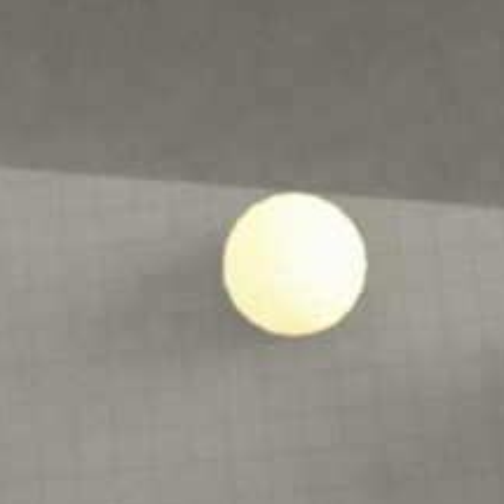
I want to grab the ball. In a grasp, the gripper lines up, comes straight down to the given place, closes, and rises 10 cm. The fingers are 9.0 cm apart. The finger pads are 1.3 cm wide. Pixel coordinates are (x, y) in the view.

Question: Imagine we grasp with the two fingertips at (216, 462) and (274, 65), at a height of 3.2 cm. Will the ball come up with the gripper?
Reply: No
